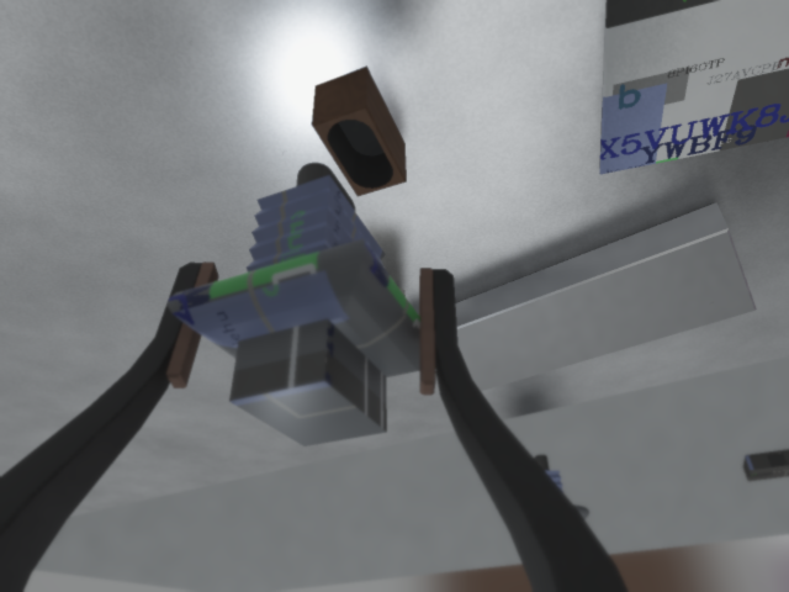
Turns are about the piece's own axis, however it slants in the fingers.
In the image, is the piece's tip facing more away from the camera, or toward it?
away

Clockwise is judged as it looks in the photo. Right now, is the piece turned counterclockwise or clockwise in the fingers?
counterclockwise
